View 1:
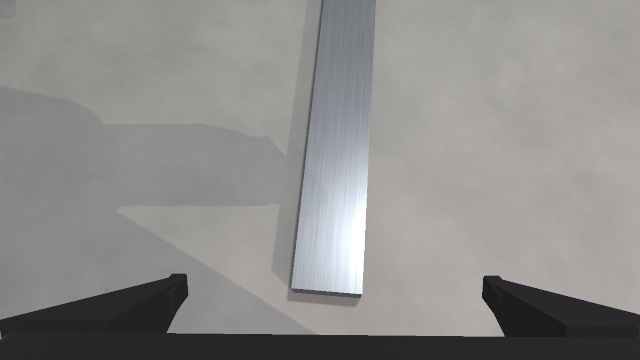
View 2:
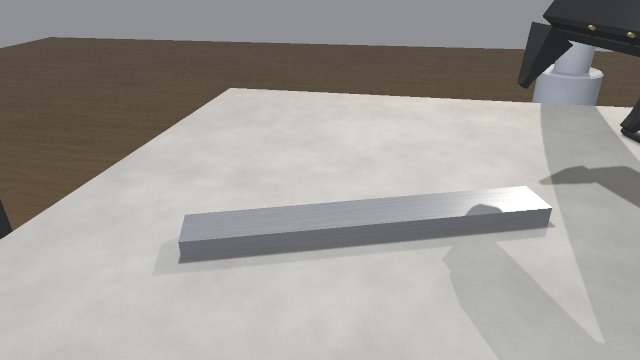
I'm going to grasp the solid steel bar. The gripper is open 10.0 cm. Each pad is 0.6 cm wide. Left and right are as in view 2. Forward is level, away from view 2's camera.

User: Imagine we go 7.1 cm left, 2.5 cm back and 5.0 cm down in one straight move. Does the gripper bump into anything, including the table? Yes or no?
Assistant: No
